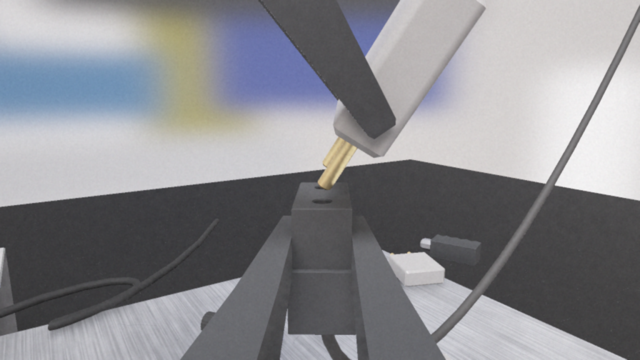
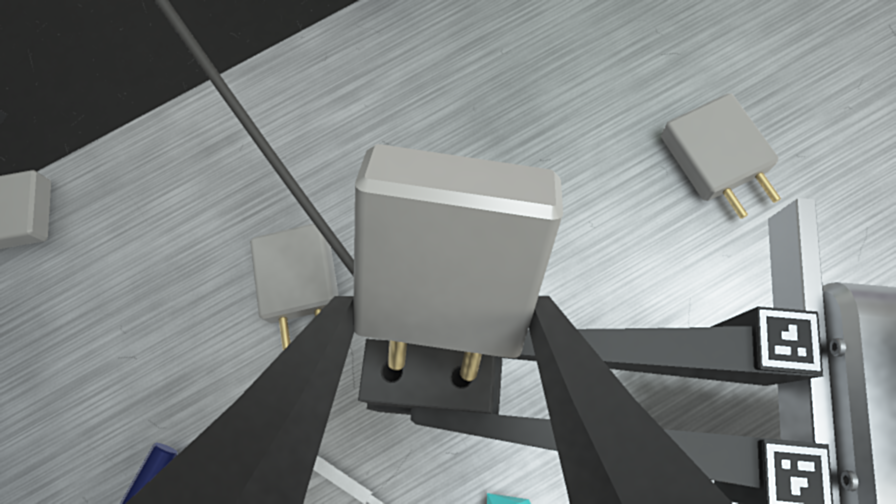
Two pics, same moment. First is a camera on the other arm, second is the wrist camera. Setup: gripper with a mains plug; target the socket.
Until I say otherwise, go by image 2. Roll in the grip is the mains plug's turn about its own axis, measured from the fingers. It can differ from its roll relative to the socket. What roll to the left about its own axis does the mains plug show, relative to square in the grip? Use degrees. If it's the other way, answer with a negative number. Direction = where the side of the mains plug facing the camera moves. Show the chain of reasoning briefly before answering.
Across its tip, its midline runs from (388, 362) to (476, 375)
Square in the fingers, that would run from (387, 366) to (476, 372)
So it's rolled about 5° to the left
Answer: +5

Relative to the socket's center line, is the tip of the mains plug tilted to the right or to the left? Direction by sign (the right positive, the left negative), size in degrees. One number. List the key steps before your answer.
Tip at (432, 369)
50 mm back along its center line: (455, 222)
If it were straight, that would be at (399, 338)
The difference has a component of 49.1 px to the right
At about 5.07 px/mm, that's 49.1 / 5.07 = 9.7 mm
Its tail end leans asin(9.7 / 50) = 11° that way, so its tip points to the left
Answer: -11

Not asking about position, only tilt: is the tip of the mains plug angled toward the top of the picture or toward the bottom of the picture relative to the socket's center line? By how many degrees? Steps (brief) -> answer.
Tip at (432, 369)
50 mm back along its center line: (455, 222)
If it were straight, that would be at (399, 338)
The difference has a component of 125.3 px toward the top of the picture
At about 4.94 px/mm, that's 125.3 / 4.94 = 25.4 mm
Its tail end leans asin(25.4 / 50) = 31° that way, so its tip points toward the bottom of the picture
Answer: 31 degrees down

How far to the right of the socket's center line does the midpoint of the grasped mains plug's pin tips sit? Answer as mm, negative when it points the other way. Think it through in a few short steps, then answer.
Tip at (432, 369), socket at (426, 374)
Gap along the axis ≈ 6.3 mm
Pushed straight in, it lands at (435, 371)
Its miss has a component of 8.9 px to the right
Scale that way ≈ 3.67 px/mm
Offset = 8.9 / 3.67 = 2.4 mm
Answer: +2.4
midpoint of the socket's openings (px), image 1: (322, 193)
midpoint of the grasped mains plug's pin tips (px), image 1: (325, 175)
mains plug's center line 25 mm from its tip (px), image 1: (369, 107)
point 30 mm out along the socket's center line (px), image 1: (322, 97)
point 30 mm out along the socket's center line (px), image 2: (408, 360)
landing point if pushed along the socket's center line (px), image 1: (325, 195)
